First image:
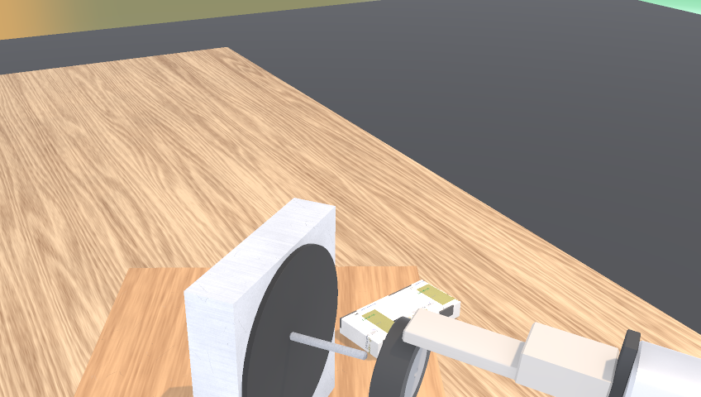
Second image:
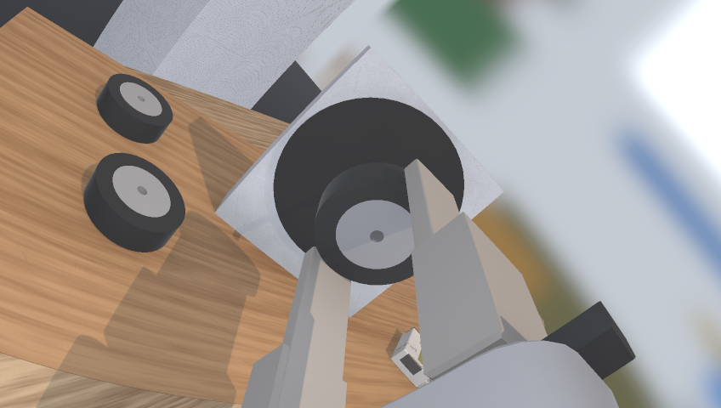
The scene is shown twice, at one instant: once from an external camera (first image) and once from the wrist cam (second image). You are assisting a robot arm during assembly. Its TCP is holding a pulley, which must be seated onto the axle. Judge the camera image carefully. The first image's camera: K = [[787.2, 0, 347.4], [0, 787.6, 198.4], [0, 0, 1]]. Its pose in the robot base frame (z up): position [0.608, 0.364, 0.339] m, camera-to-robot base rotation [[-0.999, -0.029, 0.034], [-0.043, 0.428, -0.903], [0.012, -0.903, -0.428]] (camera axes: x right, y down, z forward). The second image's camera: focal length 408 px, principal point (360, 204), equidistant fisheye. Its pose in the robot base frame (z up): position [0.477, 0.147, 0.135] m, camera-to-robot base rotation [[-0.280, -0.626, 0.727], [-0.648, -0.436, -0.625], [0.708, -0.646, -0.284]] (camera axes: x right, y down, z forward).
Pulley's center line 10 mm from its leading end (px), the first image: (405, 369)
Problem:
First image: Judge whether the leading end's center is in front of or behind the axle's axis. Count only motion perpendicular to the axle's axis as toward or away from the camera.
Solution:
In front
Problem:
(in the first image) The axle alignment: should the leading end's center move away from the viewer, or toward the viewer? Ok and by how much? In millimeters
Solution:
3.8 mm away
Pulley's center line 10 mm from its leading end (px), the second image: (377, 228)
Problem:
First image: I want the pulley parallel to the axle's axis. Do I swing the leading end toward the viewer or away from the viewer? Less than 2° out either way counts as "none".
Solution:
Away
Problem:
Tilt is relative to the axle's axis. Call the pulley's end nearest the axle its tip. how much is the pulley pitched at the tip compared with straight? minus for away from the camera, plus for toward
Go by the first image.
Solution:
+3°
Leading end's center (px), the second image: (377, 215)
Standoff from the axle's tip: 12.8 mm
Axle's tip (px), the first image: (366, 356)
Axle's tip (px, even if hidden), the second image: (376, 210)
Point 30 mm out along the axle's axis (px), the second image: (381, 243)
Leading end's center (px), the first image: (387, 362)
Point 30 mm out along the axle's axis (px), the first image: (420, 371)
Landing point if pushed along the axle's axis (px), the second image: (375, 203)
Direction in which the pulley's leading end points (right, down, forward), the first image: [-0.91, -0.26, 0.32]
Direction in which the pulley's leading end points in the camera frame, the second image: [0.04, -0.48, 0.88]
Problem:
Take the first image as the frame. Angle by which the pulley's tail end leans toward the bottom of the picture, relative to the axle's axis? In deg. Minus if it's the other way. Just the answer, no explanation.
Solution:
4
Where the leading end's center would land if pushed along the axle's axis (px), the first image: (364, 356)
